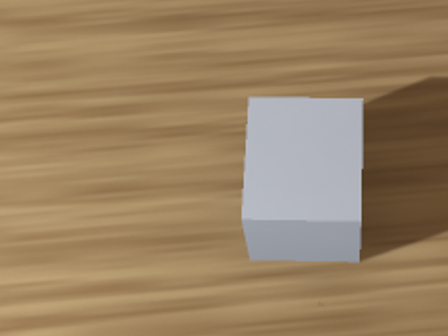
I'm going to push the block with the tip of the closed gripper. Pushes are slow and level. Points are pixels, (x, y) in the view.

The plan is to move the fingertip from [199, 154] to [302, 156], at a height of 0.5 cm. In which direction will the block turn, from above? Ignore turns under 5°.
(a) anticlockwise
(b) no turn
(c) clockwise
c
